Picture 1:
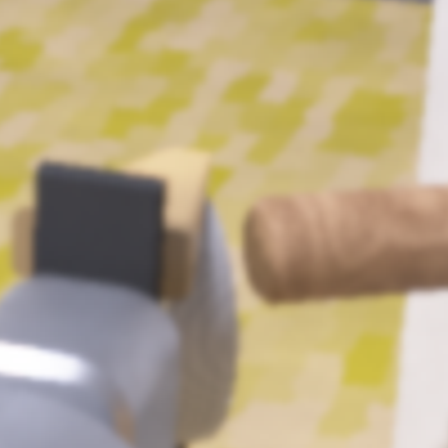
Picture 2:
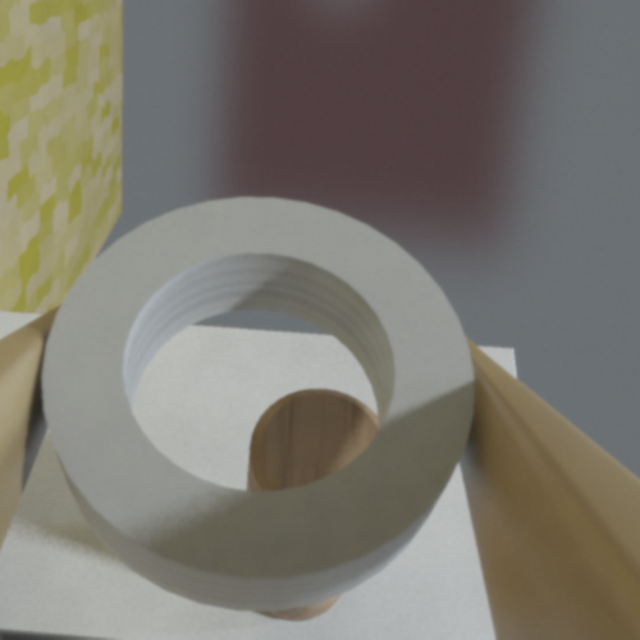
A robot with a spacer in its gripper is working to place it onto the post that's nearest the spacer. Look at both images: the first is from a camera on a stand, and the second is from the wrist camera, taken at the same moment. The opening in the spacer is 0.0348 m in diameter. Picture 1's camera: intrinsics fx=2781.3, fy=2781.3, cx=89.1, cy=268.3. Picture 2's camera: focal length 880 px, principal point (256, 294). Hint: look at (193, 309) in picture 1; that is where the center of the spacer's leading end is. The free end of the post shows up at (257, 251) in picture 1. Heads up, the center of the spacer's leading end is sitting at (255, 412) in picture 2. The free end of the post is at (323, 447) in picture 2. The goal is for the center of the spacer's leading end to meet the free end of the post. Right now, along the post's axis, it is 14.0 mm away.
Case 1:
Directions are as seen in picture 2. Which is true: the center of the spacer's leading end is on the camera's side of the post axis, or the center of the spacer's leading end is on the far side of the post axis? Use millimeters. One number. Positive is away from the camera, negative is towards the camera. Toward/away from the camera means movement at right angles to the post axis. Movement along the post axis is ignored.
-3.0

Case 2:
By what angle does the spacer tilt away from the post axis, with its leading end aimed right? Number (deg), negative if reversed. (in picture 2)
0

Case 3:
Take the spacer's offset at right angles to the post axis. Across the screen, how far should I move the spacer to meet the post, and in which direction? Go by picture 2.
10.7 mm to the right
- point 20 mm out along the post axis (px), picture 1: (166, 259)
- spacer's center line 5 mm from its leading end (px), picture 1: (170, 310)
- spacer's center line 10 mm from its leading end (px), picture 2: (258, 378)
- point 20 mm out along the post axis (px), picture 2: (337, 387)
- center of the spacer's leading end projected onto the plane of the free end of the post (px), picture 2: (252, 452)
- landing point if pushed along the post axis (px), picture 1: (256, 303)

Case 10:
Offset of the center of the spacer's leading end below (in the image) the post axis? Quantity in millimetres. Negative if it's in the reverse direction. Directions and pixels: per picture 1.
10.7

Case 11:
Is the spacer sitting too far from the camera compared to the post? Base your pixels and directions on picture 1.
Yes
